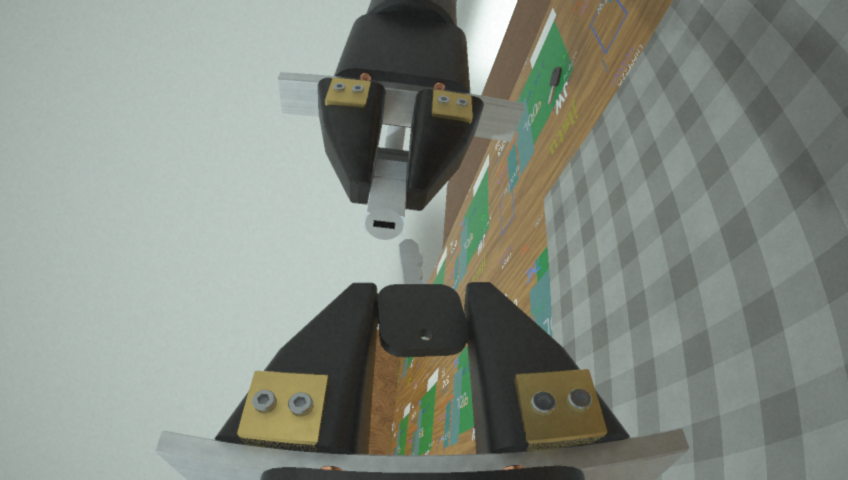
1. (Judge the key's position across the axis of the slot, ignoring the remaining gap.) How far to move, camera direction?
5.0 mm toward the camera.

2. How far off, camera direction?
5.0 mm too far from the camera.

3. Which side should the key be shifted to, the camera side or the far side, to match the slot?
The camera side, 5.0 mm.

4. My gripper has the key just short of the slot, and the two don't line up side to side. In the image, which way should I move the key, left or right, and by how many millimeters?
Left, 8.8 mm

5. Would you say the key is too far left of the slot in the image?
No

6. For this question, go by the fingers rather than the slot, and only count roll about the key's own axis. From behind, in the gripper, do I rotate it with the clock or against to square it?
against

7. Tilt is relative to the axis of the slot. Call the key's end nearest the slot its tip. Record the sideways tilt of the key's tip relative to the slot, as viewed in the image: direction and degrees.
Left, 7°

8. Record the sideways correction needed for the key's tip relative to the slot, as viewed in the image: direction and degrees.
Right, 7°
